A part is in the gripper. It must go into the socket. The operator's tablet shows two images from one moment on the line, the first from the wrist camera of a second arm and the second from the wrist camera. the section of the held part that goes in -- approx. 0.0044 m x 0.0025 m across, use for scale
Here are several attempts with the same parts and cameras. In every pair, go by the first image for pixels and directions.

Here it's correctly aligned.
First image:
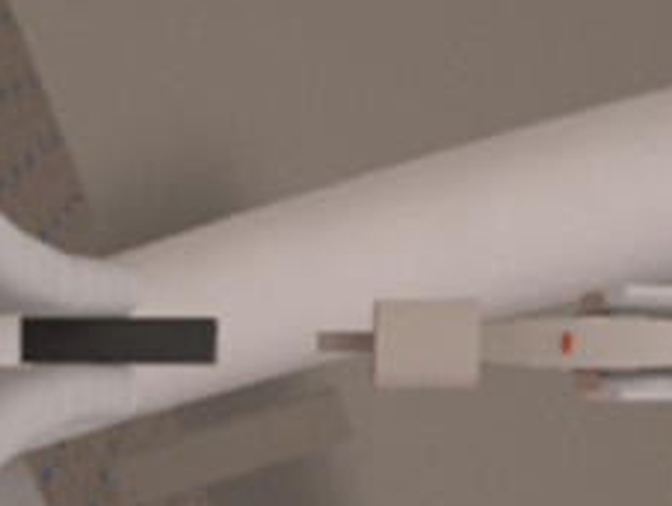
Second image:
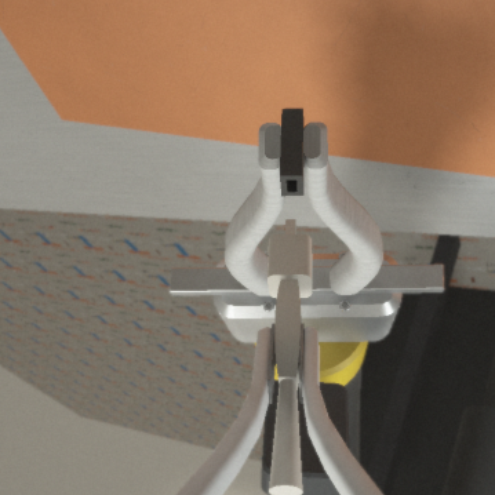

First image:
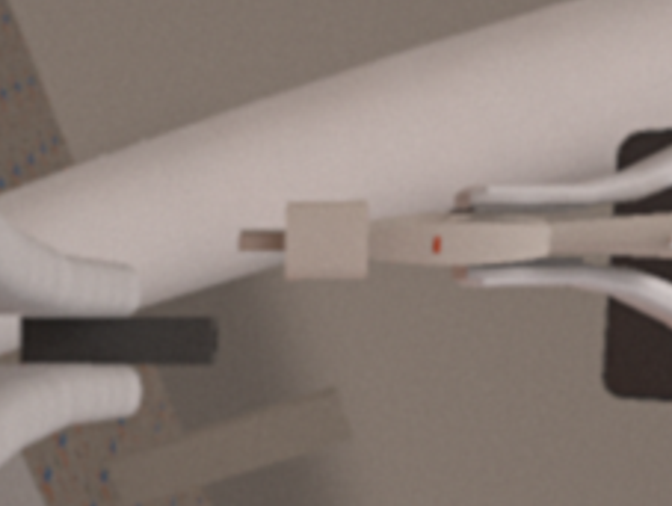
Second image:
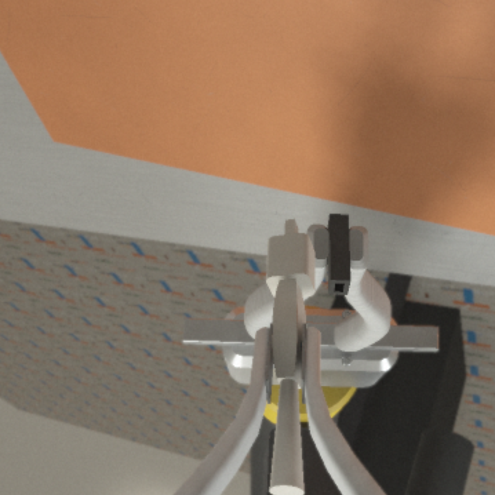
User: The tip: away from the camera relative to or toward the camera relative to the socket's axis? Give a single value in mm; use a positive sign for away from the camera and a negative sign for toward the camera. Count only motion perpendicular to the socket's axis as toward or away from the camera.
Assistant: 30

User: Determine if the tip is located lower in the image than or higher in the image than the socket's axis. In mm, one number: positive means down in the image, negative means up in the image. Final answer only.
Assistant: -13
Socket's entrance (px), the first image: (215, 341)
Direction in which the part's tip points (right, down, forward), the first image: [-0.99, -0.02, 0.17]
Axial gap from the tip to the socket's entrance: 1 mm
